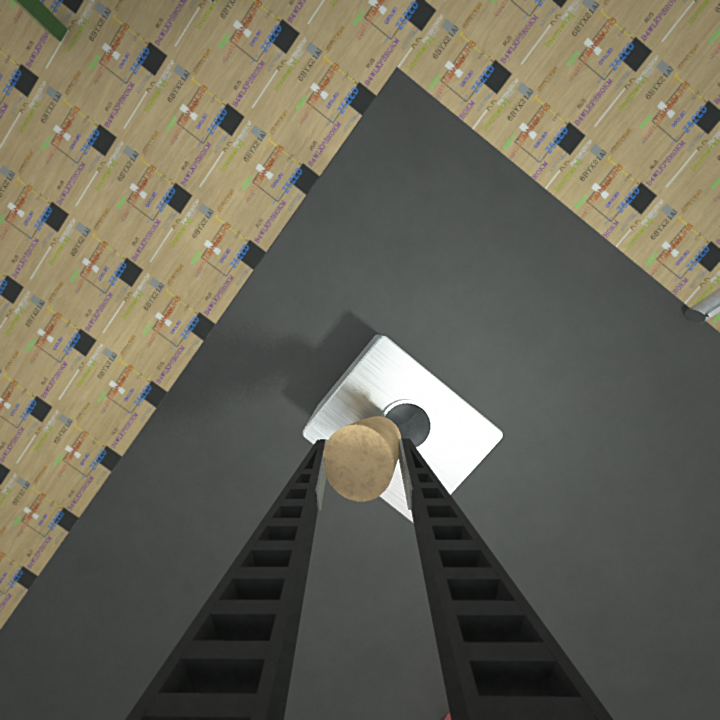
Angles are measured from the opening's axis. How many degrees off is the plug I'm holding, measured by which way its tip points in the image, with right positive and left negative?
12°
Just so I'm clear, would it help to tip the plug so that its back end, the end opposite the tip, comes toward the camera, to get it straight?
No
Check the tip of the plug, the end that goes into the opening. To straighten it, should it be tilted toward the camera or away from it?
Toward the camera
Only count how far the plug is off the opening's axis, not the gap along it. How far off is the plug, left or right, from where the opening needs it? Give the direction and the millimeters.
18.2 mm left
